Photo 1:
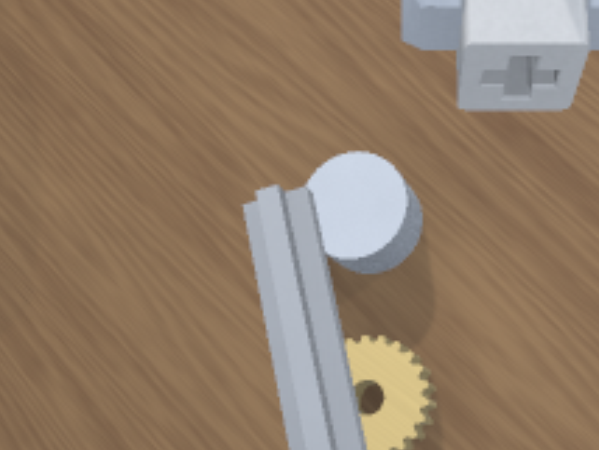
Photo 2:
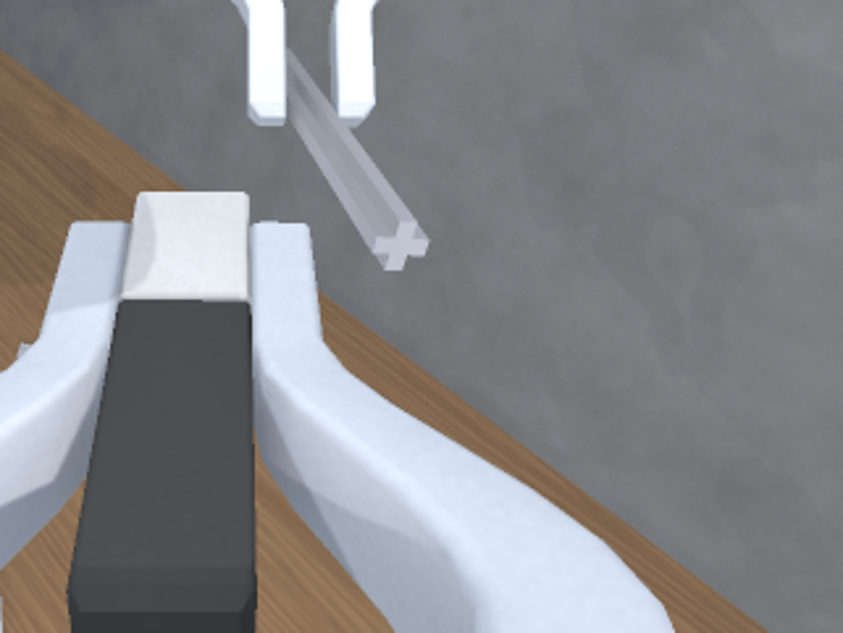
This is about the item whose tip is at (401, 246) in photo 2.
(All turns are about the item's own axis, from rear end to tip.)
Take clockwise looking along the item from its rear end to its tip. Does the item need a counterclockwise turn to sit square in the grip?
no
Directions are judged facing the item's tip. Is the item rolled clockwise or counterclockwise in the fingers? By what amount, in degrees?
12° clockwise
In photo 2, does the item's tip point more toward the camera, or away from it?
toward
